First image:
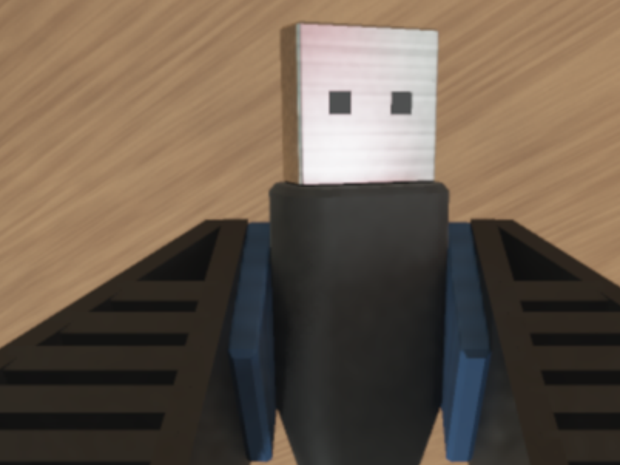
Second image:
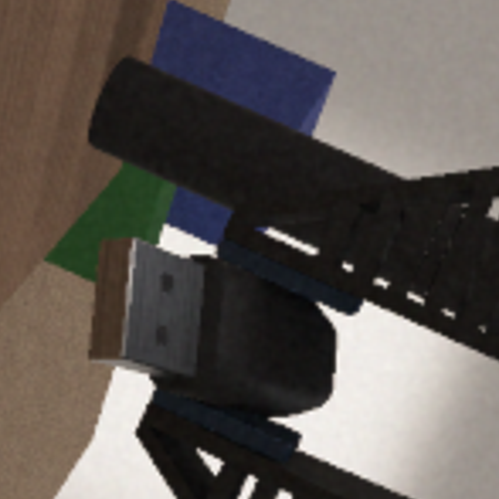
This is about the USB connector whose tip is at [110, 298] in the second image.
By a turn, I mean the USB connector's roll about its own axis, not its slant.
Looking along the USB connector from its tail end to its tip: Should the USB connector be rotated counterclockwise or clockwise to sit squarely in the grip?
counterclockwise
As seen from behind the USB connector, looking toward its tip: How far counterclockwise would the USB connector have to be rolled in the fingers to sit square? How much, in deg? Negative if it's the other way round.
24
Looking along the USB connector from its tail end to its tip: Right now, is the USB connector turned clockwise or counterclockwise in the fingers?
clockwise
